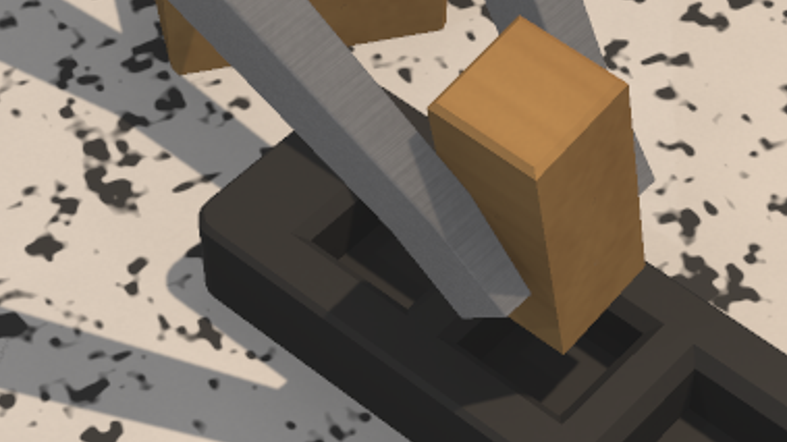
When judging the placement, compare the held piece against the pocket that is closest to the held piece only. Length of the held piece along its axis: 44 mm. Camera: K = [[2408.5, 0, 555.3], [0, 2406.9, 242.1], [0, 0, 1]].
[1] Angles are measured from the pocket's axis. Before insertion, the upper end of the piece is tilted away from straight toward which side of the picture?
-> Left
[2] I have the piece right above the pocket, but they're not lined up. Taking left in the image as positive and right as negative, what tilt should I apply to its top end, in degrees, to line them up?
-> -6.5°
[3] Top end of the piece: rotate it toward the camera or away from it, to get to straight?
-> Away
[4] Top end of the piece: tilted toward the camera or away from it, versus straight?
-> Toward
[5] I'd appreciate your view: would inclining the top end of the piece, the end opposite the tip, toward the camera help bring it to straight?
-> No
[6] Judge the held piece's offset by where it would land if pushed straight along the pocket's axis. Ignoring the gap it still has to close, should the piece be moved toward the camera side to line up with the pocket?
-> Yes
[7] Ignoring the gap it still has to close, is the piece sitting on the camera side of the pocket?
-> No
